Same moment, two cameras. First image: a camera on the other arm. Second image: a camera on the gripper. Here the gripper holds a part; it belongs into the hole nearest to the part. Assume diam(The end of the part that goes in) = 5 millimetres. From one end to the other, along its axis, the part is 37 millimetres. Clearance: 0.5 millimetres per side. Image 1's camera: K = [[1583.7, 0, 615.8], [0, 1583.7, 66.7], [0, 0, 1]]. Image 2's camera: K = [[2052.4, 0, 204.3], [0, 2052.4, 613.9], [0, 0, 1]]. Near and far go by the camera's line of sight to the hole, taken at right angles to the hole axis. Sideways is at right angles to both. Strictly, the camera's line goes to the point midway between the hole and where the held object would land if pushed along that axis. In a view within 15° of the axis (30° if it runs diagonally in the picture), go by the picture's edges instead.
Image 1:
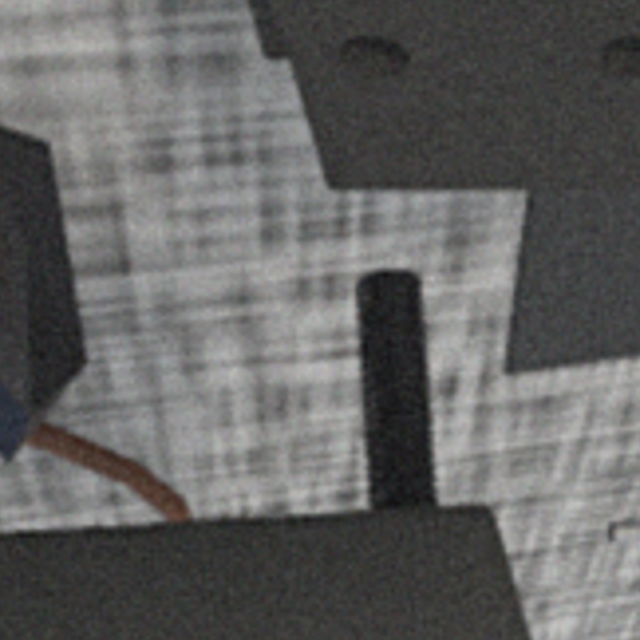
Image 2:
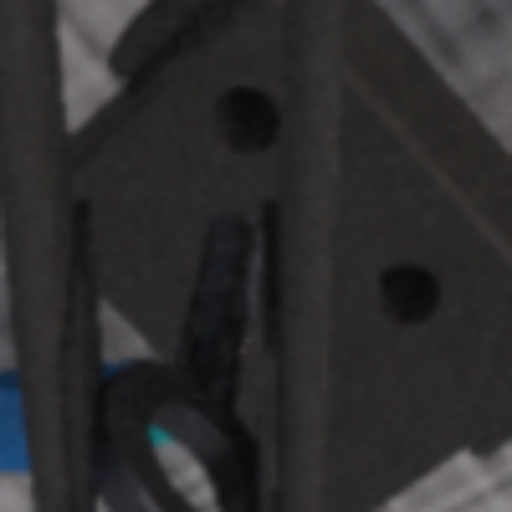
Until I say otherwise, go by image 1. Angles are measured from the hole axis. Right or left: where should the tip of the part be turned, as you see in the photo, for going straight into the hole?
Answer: right
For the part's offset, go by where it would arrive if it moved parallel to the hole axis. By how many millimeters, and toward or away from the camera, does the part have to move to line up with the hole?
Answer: 1.8 mm away from the camera.
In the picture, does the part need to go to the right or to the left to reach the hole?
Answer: It needs to go to the left.
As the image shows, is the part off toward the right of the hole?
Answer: Yes
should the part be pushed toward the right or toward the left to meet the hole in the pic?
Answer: toward the left
